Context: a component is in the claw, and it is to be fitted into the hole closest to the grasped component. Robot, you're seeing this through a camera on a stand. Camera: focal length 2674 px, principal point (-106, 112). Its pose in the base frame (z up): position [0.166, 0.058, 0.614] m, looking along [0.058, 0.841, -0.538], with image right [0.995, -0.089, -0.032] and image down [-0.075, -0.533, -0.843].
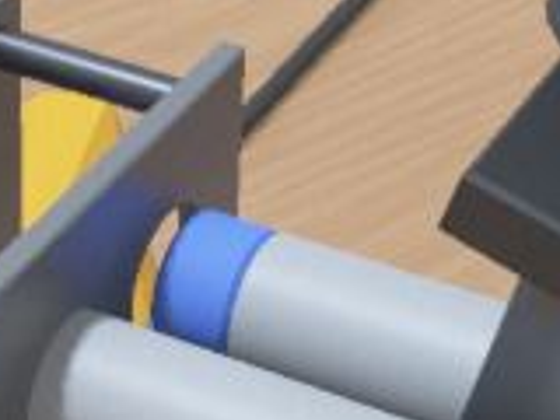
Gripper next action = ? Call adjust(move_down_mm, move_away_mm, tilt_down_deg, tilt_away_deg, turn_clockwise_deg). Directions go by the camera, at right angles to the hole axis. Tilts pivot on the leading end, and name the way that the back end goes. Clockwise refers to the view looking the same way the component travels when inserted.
adjust(0.2, 0.1, 0, 0, 0)
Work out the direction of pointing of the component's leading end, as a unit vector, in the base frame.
[-0.79, 0.61, 0.00]
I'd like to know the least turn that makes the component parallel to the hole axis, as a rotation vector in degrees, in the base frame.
[0, 0, -1]
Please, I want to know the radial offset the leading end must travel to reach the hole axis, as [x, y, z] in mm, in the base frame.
[0.0, 0.0, -0.2]
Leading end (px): (180, 277)
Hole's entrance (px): (168, 275)
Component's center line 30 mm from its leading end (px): (443, 364)
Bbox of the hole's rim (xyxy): [132, 203, 203, 347]
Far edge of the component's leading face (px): (202, 284)
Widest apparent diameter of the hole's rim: 151 px
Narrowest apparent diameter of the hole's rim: 56 px
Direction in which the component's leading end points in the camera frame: [-0.84, -0.27, 0.47]
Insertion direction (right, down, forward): [-0.84, -0.27, 0.47]
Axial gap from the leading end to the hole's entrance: 1.5 mm
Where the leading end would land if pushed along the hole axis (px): (168, 273)
